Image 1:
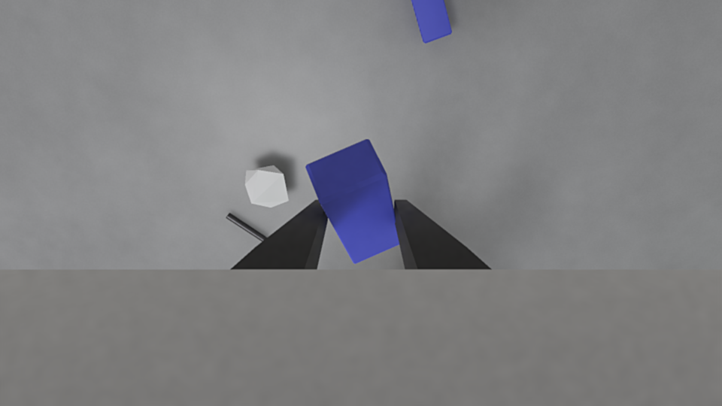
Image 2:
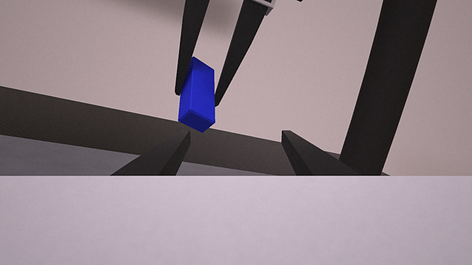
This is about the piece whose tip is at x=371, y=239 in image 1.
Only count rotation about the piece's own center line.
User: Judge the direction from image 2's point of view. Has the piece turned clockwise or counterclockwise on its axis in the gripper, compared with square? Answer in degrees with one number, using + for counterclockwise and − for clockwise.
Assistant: -22

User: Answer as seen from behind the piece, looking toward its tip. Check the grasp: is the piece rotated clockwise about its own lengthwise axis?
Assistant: No

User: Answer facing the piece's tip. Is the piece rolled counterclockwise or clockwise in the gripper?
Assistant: Clockwise

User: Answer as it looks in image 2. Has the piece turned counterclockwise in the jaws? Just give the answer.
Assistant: No
